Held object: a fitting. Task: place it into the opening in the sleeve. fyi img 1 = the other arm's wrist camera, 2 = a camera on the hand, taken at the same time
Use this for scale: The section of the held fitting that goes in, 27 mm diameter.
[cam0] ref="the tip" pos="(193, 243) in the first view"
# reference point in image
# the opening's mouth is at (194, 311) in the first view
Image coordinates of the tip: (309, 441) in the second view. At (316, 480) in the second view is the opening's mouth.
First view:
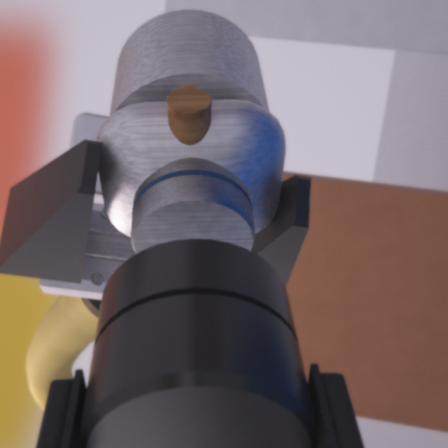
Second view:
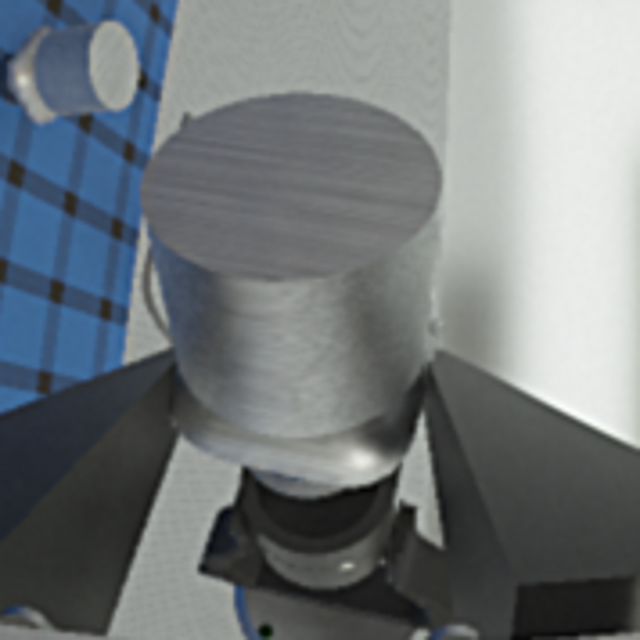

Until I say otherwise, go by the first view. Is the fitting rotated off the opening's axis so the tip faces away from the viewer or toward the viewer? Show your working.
Tip at (193, 243)
50 mm back along its center line: (189, 110)
If it were straight, that would be at (190, 133)
The difference has a component of 24.3 px toward the viewer
At about 3.18 px/mm, that's 24.3 / 3.18 = 7.6 mm
Its back end leans asin(7.6 / 50) = 9° that way, so its tip points away from the viewer
Answer: Away
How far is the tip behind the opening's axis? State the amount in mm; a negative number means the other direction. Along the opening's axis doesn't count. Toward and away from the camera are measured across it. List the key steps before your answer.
The first view: tip at (193, 243), opening at (194, 311)
The second view: tip at (309, 441), opening at (316, 480)
Let g be the gap along the axis, d the offset away from the first view's camera, and s the offset to the right in the first view
s ≈ 0.0 mm
In the first view it looks 14.4 mm out along the axis: 0.72 g - 0.69 d = 14.4
In the second view it looks 7.9 mm out along the axis: 0.39 g - 0.83 d + 0.4 s = 7.9
Solving: g = 19.8 mm, d = -0.2 mm
Answer: -0.2
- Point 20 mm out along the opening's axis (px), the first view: (193, 243)
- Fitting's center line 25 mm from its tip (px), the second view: (303, 362)
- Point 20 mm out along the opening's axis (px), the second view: (308, 442)
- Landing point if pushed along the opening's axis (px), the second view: (316, 480)
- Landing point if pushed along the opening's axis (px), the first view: (194, 311)
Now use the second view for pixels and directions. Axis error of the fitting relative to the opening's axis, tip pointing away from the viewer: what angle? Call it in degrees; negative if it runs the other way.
-8
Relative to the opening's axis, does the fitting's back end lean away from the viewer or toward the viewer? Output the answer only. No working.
Away
